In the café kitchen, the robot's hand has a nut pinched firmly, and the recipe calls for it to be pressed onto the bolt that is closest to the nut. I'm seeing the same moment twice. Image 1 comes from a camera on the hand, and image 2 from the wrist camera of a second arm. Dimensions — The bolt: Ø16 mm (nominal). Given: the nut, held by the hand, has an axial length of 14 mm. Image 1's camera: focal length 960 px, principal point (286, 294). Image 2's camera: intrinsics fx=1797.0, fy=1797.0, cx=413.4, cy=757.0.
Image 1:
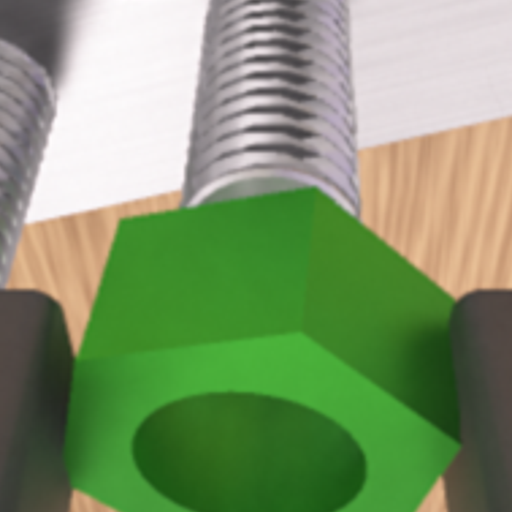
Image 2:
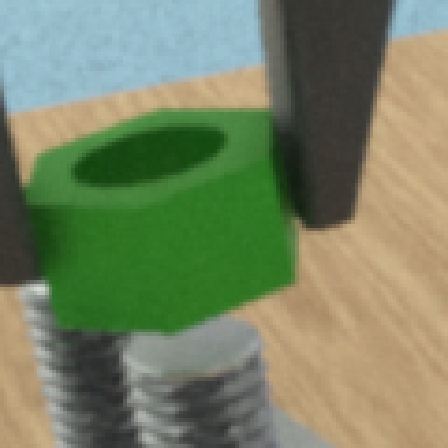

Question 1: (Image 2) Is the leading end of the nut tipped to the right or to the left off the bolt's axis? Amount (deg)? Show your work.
Leading end at (181, 278)
10 mm back along its center line: (157, 188)
If it were straight, that would be at (165, 187)
The difference has a component of 7.4 px to the left
At about 9.62 px/mm, that's 7.4 / 9.62 = 0.8 mm
Its back end leans asin(0.8 / 10) = 5° that way, so its leading end points to the right
=> 5° right
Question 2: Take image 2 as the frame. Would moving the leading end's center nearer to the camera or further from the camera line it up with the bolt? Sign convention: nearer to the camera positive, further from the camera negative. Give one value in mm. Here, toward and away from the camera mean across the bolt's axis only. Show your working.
Image 2: leading end at (181, 278), bolt at (191, 342)
Image 1: leading end at (268, 319), bolt at (270, 243)
Let g be the gap along the axis, d the offset away from image 2's camera, and s the offset to the right in image 2
s ≈ 0.2 mm
In image 2 it looks 6.7 mm out along the axis: 0.92 g + 0.39 d = 6.7
In image 1 it looks 6.1 mm out along the axis: 0.69 g - 0.72 d + 0.05 s = 6.1
Solving: g = 7.7 mm, d = -1.1 mm
=> -1.1
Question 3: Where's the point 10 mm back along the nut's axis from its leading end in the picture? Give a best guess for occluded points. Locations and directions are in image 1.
(254, 422)
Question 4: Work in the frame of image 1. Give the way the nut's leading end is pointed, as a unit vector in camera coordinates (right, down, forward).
[0.09, -0.72, 0.68]
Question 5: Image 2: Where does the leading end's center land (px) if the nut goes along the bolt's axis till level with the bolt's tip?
(193, 345)
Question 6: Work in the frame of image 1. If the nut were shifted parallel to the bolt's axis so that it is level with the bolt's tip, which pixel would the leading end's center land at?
(271, 251)
